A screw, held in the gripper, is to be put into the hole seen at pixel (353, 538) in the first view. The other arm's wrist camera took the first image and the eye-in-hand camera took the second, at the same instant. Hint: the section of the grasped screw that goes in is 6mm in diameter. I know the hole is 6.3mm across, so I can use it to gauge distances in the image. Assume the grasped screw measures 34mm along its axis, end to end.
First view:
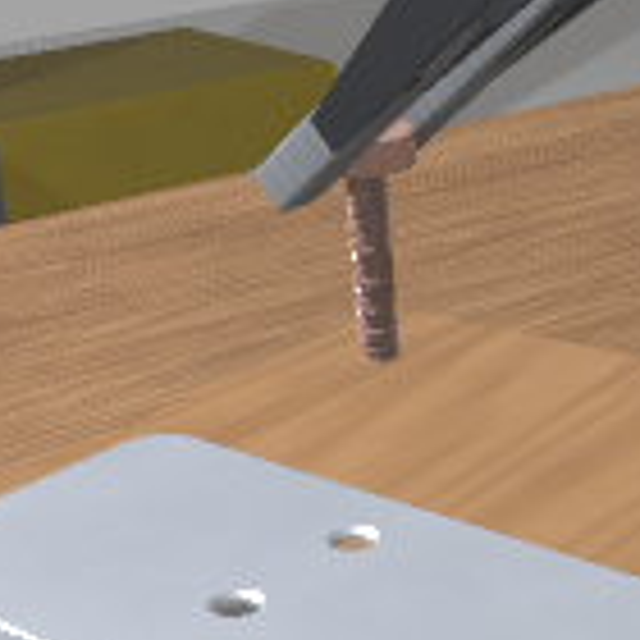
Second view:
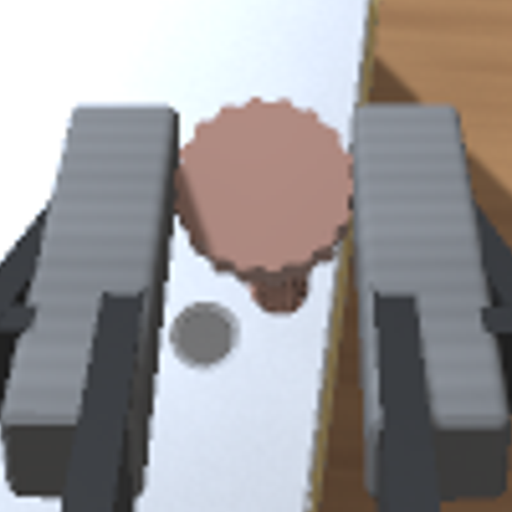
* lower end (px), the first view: [379, 356]
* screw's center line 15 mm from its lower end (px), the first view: [372, 259]
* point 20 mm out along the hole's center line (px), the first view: [343, 415]
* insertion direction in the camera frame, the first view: [0.06, 0.91, 0.40]
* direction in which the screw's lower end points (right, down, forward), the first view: [0.06, 0.90, 0.43]
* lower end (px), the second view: [279, 286]
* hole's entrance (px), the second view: [205, 336]
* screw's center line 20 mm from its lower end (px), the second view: [271, 231]
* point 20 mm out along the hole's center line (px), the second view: [195, 291]
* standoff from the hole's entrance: 26.2 mm
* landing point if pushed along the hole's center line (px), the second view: [282, 346]
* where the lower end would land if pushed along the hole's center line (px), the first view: [391, 517]

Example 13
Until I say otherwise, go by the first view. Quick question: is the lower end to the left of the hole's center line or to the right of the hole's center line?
right

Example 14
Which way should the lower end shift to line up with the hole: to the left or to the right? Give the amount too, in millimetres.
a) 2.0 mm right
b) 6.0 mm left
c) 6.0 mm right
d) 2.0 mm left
b

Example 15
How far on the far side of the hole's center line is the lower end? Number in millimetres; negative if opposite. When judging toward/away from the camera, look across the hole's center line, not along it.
6.2

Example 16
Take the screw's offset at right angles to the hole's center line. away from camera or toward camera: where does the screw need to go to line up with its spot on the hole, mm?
toward camera, 6.2 mm

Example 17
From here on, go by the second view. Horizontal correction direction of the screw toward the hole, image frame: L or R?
L

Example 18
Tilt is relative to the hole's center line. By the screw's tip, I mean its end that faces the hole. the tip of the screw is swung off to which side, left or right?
right

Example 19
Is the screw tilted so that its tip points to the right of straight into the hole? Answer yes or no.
yes
